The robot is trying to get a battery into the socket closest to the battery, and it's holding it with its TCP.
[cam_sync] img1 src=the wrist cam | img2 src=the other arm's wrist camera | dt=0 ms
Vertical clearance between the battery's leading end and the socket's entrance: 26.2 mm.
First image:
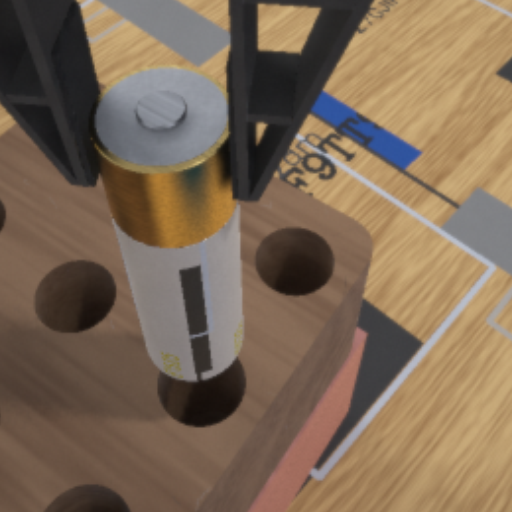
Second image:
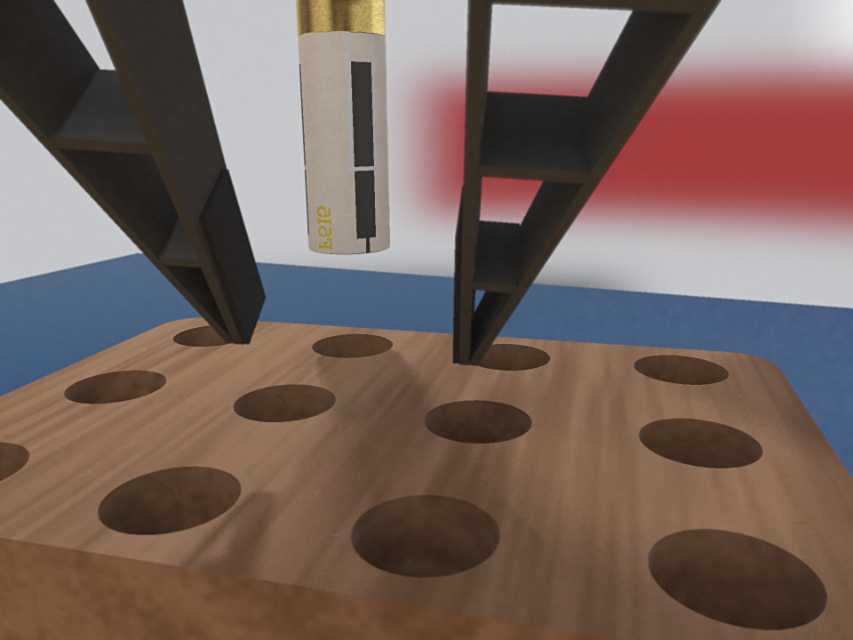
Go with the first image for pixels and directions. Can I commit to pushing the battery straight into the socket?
Yes. It's lined up and straight, so slide it straight in.
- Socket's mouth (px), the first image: (201, 382)
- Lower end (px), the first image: (194, 334)
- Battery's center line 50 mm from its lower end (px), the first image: (174, 197)
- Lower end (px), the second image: (349, 248)
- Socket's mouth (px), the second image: (352, 345)
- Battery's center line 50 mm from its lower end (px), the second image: (342, 41)
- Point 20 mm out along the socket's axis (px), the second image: (349, 271)
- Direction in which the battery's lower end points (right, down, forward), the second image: [0.01, 0.96, 0.26]
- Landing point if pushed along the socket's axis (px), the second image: (353, 345)
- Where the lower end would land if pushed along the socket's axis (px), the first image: (201, 383)
